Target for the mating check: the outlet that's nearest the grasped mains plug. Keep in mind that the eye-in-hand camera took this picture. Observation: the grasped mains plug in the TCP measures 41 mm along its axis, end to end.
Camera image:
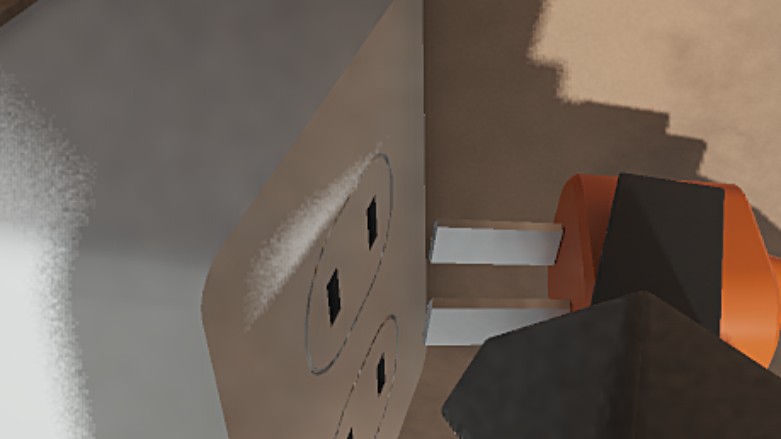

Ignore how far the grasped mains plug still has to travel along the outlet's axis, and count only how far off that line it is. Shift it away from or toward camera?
Away
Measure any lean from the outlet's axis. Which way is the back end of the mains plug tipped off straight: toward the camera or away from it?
The back end is tipped away from the camera.
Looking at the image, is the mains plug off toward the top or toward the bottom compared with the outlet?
It's off toward the bottom of the image.
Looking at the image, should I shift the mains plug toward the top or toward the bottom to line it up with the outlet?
Shift it toward the top of the image.
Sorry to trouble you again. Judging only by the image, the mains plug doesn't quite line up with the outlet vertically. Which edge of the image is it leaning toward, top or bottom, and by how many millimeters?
Bottom, 1.4 mm
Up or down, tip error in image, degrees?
Down 6°
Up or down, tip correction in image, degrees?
Up 6°
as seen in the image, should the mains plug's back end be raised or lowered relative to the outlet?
it should be lowered.
